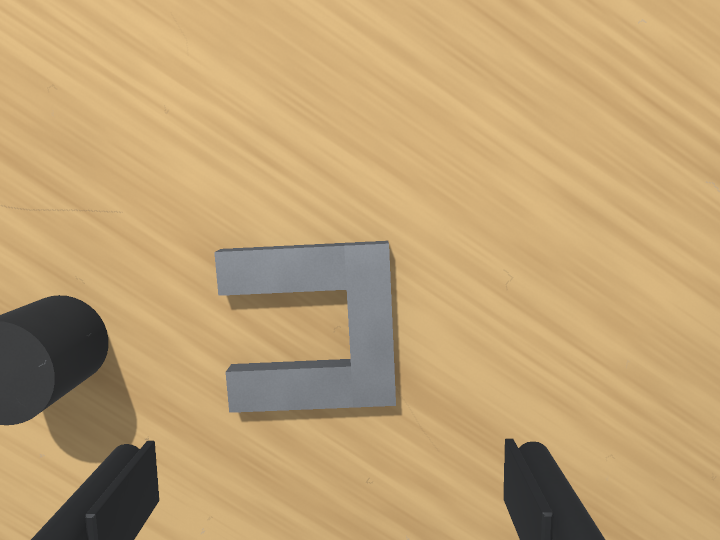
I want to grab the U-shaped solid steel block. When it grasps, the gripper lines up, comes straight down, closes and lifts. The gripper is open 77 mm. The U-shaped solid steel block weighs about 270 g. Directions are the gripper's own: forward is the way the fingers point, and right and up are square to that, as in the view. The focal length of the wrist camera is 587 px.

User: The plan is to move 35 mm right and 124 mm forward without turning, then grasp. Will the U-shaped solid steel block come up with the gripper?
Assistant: Yes

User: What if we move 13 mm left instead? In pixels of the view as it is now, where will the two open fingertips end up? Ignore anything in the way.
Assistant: [99, 470] and [443, 468]

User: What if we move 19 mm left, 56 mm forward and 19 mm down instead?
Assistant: [164, 438] and [402, 436]

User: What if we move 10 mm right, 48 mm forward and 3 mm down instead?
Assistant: [246, 401] and [500, 399]

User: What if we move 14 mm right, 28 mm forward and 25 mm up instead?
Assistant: [242, 330] and [537, 327]

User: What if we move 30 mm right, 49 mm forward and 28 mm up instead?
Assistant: [308, 300] and [569, 297]
